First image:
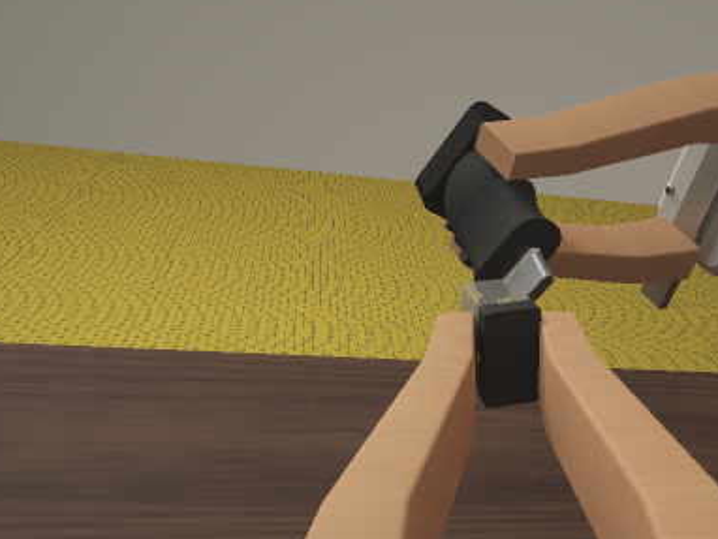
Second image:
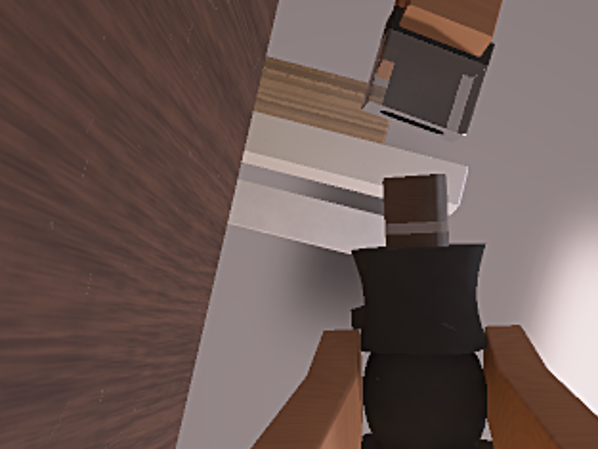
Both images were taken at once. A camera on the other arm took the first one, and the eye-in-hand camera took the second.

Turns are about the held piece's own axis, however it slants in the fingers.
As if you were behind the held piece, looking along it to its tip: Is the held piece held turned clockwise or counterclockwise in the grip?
counterclockwise
